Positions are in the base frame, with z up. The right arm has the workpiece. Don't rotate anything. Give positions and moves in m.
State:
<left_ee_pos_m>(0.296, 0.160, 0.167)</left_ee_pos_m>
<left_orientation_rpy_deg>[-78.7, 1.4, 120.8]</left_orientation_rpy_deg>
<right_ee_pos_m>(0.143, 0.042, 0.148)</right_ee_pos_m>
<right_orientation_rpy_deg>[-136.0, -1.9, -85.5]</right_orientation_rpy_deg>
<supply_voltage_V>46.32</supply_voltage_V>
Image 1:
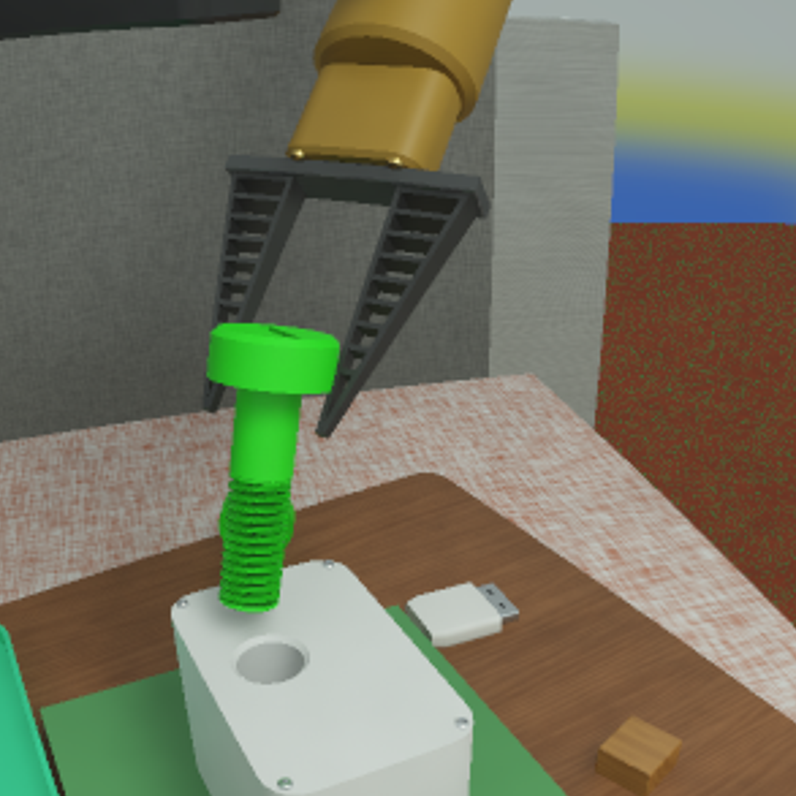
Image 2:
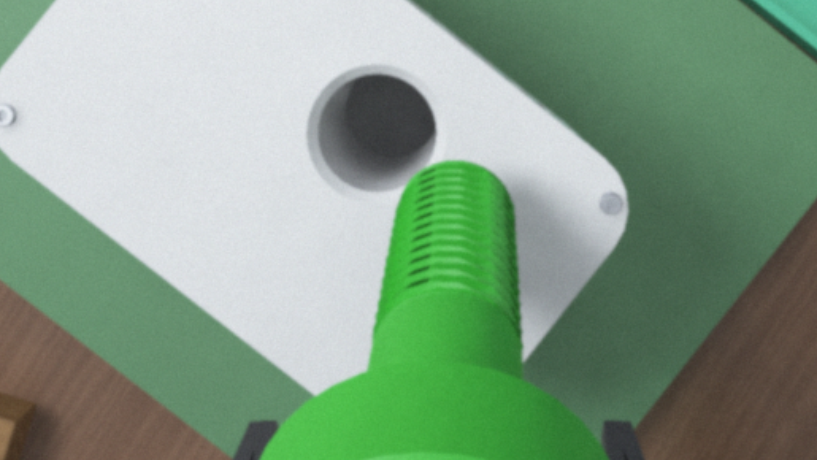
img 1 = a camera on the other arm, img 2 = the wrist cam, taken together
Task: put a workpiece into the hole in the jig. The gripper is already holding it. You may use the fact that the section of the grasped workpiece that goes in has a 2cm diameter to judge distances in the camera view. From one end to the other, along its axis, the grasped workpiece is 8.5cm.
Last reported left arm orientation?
[-78.7, 1.4, 120.8]
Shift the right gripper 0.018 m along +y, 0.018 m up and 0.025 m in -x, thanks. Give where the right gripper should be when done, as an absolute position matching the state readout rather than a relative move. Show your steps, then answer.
Now at (0.143, 0.042, 0.148)
Move by (-0.025, 0.018, 0.018)
x: 0.143 - 0.025 = 0.118
y: 0.042 + 0.018 = 0.060
z: 0.148 + 0.018 = 0.166
So: (0.118, 0.060, 0.166)
